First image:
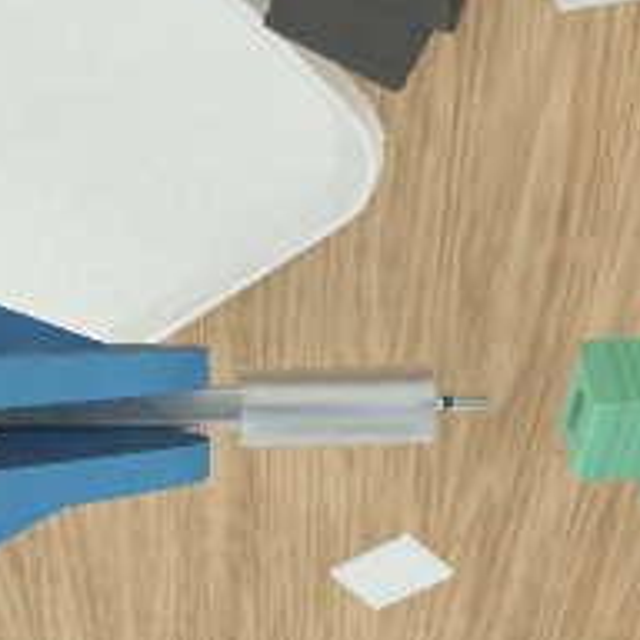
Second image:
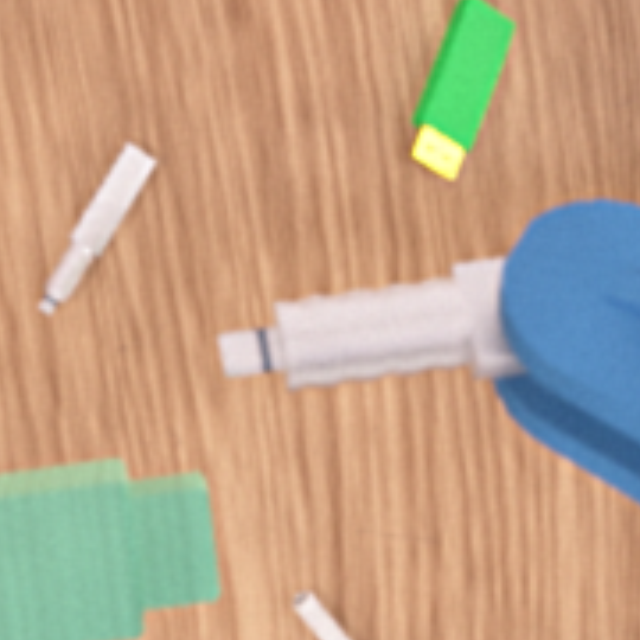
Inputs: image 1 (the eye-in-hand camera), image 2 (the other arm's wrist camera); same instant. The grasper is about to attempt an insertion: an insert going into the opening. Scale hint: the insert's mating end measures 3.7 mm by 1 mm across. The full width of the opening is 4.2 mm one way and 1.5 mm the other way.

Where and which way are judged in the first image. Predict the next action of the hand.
Roll the insert 37.0 degrees anticlockwise, as seen from its tail end. Move the insert 0.09 cm toward the bottom of the picture and 1.50 cm nearer to the camera. Then guide it straight in.
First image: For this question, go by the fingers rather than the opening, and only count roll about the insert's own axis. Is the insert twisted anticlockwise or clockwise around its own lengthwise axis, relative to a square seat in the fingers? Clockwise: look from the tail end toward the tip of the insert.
Anticlockwise
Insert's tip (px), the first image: (485,401)
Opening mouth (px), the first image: (575,411)
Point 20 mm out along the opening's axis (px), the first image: (277,419)
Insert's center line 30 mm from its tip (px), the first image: (92,410)
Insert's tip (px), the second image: (221,356)
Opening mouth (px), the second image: (212,534)
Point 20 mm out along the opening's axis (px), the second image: (486,496)
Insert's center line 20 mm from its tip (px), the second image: (474,320)
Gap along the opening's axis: 0.28 cm
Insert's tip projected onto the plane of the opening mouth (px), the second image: (185,361)
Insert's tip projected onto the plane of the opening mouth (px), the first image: (520,400)
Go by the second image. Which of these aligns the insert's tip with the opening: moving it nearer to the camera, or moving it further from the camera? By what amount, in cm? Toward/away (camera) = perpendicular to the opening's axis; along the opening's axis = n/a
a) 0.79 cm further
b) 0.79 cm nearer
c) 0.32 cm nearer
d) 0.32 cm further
b
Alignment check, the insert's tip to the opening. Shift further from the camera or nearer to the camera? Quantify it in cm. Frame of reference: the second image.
Nearer, 0.79 cm
